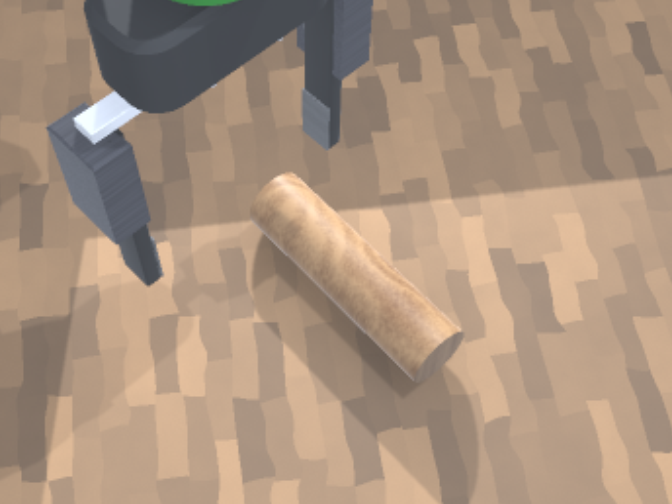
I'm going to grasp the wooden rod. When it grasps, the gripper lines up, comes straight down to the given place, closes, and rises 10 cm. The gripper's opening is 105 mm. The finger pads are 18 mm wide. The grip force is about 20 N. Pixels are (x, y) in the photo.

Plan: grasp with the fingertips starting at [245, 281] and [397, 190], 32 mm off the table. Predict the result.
It slips out of the fingers as they lift.
